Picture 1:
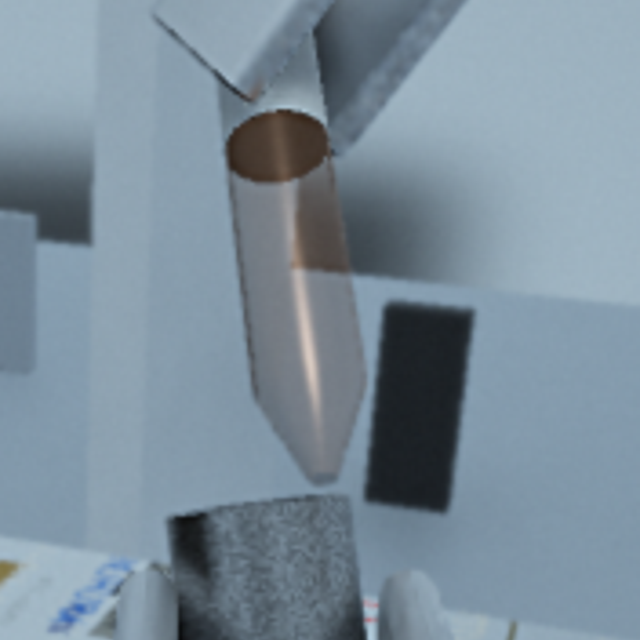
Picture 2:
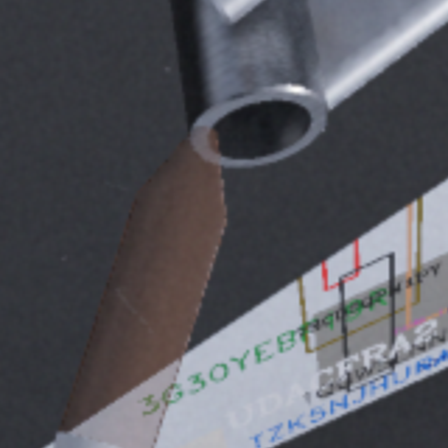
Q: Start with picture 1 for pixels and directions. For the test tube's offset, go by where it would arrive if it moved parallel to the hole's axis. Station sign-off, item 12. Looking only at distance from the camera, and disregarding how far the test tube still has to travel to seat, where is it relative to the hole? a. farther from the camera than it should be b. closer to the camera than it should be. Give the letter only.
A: a
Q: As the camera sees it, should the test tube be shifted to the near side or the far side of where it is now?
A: the near side
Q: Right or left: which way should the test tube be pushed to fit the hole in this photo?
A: It should be pushed to the left.
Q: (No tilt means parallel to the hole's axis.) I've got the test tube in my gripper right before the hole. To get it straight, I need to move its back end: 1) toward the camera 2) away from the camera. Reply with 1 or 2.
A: 1
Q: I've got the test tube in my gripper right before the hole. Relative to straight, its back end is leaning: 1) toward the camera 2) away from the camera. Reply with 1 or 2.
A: 2
